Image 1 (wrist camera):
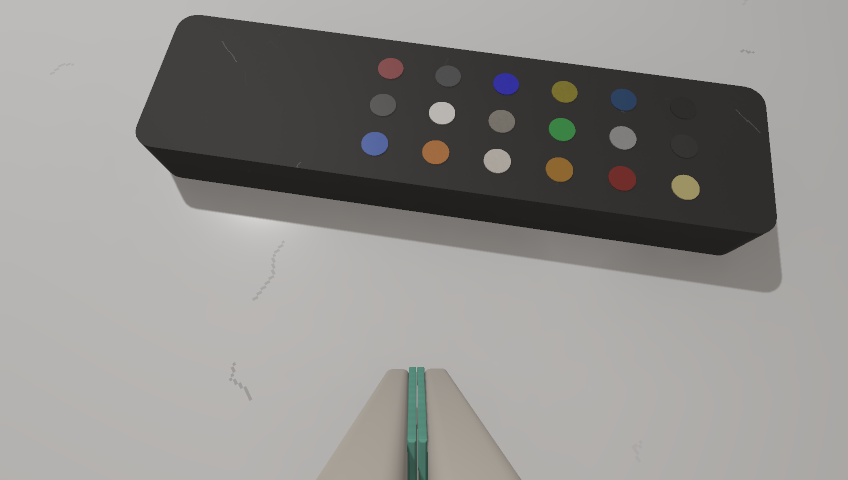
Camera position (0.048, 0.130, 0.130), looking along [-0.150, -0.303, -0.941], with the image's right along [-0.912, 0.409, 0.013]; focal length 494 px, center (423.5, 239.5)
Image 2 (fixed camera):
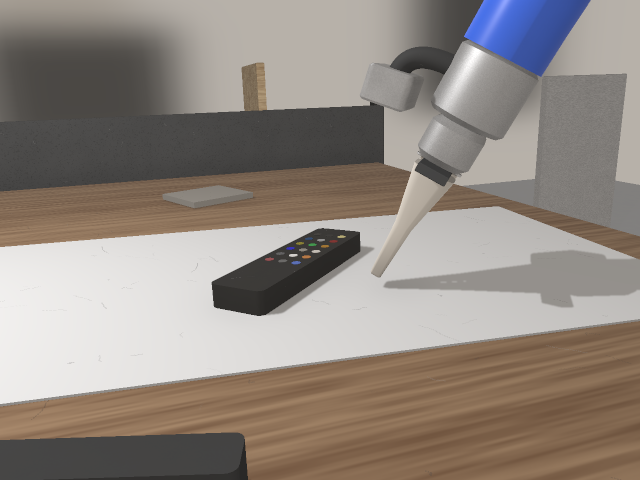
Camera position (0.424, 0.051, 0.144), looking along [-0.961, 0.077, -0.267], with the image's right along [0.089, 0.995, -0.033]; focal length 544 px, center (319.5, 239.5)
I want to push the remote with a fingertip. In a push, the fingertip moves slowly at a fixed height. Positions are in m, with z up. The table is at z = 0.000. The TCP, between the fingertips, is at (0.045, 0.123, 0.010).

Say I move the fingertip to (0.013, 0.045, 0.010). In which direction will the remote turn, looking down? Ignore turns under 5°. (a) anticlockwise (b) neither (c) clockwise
c
